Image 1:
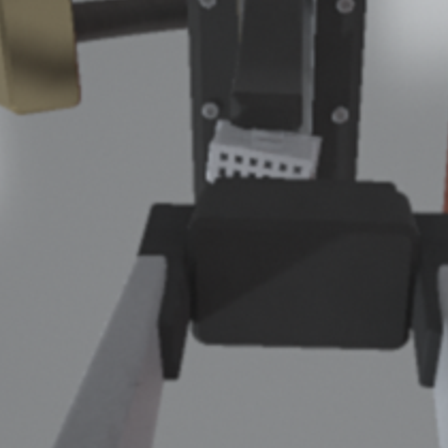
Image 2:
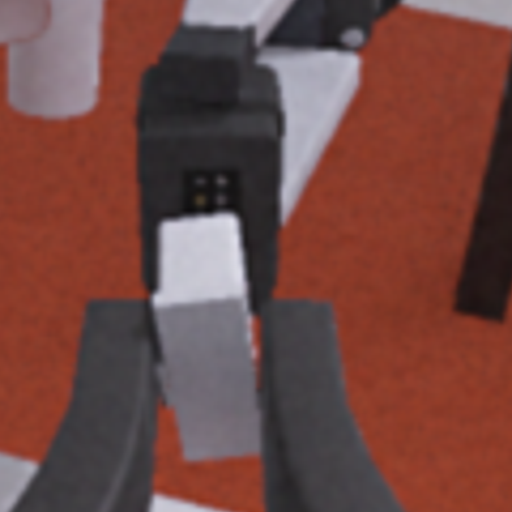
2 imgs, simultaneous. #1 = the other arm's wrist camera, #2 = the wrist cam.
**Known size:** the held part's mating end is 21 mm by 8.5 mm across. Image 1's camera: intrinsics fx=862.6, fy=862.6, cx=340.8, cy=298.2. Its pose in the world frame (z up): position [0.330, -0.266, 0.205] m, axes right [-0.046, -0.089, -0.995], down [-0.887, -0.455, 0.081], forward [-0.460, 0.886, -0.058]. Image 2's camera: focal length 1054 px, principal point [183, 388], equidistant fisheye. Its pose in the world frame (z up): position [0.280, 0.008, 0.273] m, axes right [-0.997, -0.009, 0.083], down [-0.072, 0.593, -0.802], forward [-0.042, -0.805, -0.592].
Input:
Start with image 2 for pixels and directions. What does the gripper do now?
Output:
Tilt the held part's back end 3° to the near side, pivoting on its leading end. Twist it 7° clockwise, as seen from its back end. Move the held part 9 mm to the far side. Then push it straight in.

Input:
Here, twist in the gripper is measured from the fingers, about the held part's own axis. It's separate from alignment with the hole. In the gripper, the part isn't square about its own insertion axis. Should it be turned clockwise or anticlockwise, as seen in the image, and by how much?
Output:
clockwise, 7°

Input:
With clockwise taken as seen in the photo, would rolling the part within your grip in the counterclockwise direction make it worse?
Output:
Yes
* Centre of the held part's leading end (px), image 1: [259, 170]
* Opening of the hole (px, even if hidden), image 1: [304, 228]
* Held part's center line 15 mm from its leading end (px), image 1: [266, 149]
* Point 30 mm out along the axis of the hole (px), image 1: [306, 171]
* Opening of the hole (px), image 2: [210, 232]
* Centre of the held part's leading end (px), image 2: [208, 291]
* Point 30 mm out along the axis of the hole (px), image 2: [212, 362]
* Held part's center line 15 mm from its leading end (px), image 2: [212, 377]
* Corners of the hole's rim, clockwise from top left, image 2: [179, 167], [242, 167], [239, 293], [181, 293]
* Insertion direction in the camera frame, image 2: [0.01, -0.64, 0.77]
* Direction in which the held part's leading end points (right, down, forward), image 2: [-0.01, -0.68, 0.74]
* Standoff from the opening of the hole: 28 mm
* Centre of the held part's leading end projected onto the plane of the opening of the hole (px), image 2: [207, 175]
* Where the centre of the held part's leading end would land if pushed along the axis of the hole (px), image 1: [250, 224]

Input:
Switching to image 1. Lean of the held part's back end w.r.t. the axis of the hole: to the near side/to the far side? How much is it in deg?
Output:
Far side, 1°

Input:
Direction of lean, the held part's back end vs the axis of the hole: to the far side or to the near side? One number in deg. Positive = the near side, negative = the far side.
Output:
-1
